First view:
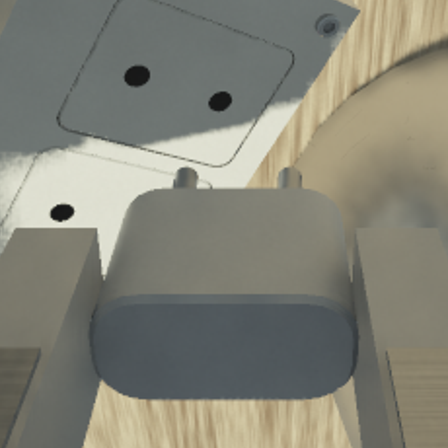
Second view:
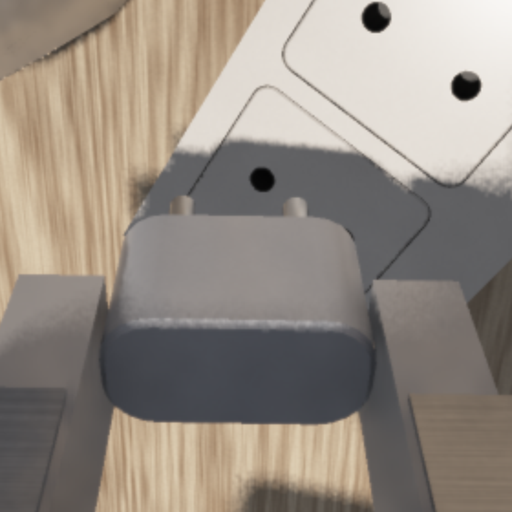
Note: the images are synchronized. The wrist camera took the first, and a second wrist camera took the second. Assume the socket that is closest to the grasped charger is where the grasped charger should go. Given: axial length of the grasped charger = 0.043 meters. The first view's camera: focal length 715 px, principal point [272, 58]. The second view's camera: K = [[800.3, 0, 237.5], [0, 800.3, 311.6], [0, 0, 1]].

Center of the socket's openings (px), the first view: [180, 89]
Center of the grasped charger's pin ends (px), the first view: [238, 175]
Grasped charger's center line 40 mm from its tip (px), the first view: [225, 339]
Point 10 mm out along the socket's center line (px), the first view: [191, 119]
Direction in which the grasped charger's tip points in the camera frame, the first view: [0.00, -0.40, 0.92]
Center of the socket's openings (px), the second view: [301, 209]
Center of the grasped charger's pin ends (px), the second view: [239, 206]
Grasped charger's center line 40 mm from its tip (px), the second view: [237, 365]
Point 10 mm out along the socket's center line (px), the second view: [287, 227]
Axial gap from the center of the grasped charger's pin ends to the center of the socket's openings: 20 mm
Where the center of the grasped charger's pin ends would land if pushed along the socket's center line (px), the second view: [273, 170]
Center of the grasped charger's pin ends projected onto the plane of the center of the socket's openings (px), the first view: [211, 111]
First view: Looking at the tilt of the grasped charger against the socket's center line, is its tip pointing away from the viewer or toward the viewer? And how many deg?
Away, 15 degrees
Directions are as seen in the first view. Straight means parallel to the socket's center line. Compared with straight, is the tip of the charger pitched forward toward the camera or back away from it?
The tip is pitched back away from the camera.
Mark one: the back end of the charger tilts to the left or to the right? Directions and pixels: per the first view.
left
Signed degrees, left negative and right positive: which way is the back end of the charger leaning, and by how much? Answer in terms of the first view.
-15°
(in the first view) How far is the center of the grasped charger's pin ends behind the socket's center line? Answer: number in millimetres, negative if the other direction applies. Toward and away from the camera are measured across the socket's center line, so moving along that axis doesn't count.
8
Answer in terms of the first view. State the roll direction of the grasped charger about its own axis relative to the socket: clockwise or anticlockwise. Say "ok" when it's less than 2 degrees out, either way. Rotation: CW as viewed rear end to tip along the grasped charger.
Anticlockwise
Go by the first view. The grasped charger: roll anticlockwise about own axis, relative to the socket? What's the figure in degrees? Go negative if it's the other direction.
30
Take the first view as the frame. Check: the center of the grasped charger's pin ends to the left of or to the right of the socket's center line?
Right
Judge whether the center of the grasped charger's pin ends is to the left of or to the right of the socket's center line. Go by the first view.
Right
